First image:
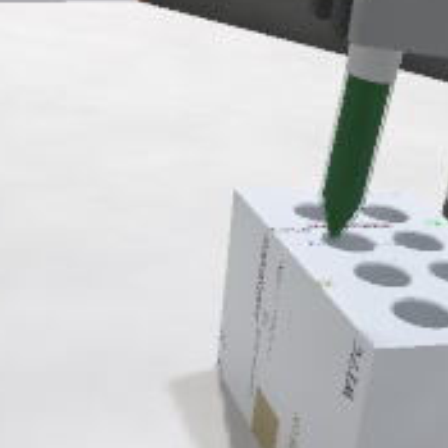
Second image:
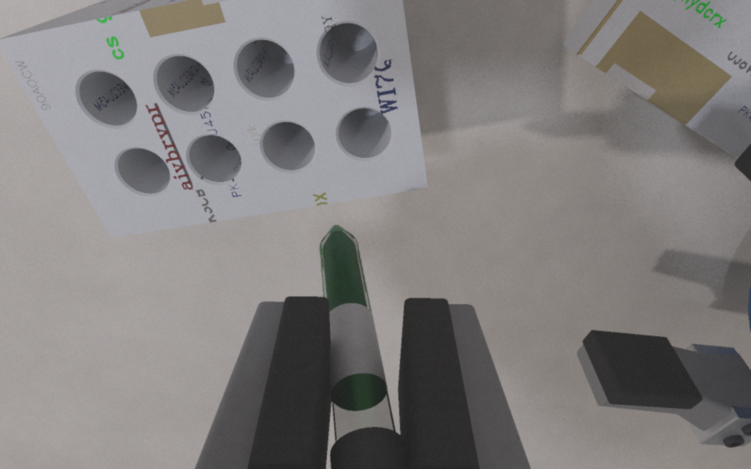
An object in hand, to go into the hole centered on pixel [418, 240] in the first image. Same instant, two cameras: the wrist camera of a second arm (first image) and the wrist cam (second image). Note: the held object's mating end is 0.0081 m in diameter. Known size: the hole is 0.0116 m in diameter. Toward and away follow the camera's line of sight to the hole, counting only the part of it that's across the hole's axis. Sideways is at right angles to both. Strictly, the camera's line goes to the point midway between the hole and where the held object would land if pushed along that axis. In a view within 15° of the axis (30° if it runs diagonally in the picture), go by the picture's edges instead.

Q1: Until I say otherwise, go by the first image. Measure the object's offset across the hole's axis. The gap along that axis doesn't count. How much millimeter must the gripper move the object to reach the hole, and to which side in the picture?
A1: 16.6 mm to the right
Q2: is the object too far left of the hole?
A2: yes
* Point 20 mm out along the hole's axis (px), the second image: [147, 122]
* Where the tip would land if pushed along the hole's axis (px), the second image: [339, 203]
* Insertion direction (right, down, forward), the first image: [-0.15, 0.86, 0.49]
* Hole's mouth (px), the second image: [184, 85]
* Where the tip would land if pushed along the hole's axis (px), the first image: [323, 293]
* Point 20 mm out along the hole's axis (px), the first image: [437, 151]
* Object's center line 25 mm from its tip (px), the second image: [346, 303]
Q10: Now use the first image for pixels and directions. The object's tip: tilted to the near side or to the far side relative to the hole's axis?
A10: Far side
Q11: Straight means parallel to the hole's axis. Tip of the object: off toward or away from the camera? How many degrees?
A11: Away, 7°
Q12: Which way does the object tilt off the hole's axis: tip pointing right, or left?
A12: Left
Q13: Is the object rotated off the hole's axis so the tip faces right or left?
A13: Left
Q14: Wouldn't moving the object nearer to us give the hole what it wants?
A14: No
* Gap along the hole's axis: 10.6 mm
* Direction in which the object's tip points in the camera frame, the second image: [-0.14, -0.54, 0.83]
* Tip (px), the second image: [336, 228]
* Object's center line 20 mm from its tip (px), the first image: [357, 131]
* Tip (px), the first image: [332, 238]
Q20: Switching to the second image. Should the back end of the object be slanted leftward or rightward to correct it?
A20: It should be slanted leftward.
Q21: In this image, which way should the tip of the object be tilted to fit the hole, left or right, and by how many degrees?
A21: Right, 6 degrees
